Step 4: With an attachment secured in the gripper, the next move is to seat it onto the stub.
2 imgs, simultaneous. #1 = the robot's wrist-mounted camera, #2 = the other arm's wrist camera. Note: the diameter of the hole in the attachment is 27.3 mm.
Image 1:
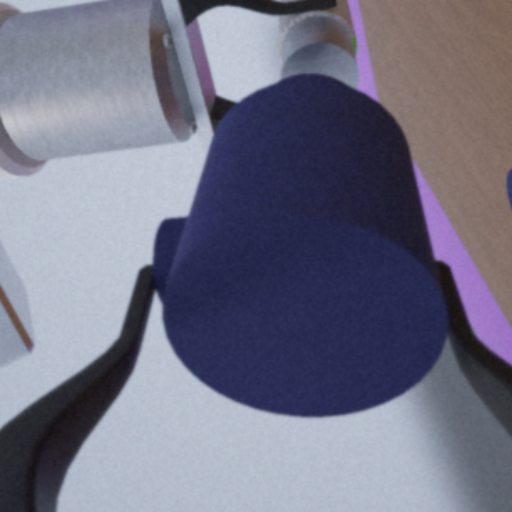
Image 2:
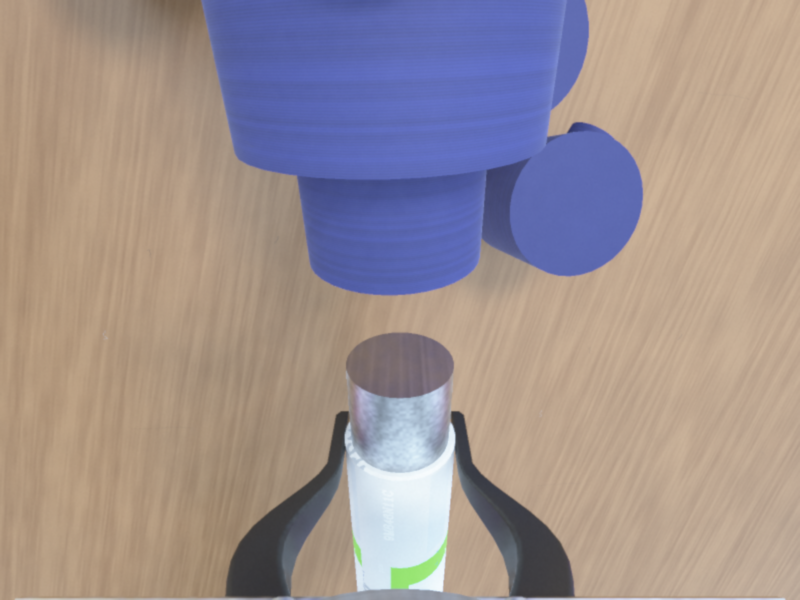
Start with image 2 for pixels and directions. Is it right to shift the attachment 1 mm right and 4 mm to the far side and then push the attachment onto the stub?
Not yet. Swing the attachment's rear end 2° to the far side, pivoting on its leading end. Then make that move, and slide it straight on.
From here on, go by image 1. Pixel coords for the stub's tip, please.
(320,78)
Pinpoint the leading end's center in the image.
(310,125)
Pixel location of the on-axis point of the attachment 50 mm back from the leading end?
(305,250)
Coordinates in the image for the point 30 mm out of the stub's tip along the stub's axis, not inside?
(324,128)
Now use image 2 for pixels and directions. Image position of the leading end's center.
(394,253)
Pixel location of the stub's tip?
(400,361)
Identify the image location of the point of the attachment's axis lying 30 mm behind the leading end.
(388,80)
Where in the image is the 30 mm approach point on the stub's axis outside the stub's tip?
(400,240)
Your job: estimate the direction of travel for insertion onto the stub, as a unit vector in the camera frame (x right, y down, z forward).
[0.00, 0.88, 0.48]
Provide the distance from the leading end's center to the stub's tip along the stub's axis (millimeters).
29 mm
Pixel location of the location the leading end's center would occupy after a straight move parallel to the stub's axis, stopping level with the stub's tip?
(395,371)
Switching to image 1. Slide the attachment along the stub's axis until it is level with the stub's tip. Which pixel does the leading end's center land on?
(308,77)
